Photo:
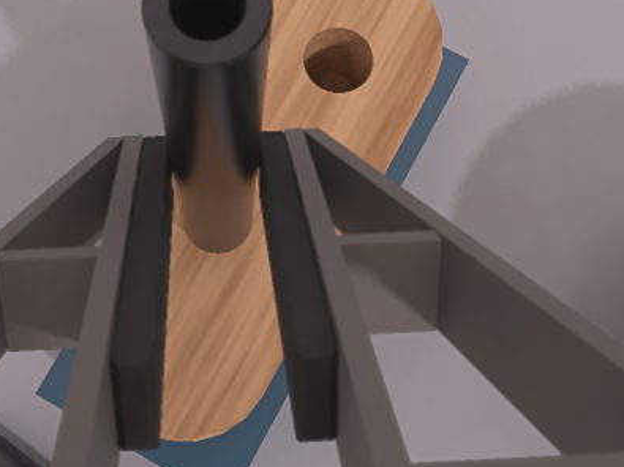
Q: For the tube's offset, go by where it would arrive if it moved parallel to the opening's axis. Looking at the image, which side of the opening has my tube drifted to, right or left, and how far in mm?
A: Left, 10.8 mm

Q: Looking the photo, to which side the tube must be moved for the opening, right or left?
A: Right

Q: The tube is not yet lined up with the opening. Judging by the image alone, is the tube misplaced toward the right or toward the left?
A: Toward the left

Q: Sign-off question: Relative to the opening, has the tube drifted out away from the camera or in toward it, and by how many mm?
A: In toward the camera, 22.1 mm

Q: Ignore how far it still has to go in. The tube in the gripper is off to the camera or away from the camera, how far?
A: To the camera, 22.1 mm.

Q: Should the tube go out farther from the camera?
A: Yes
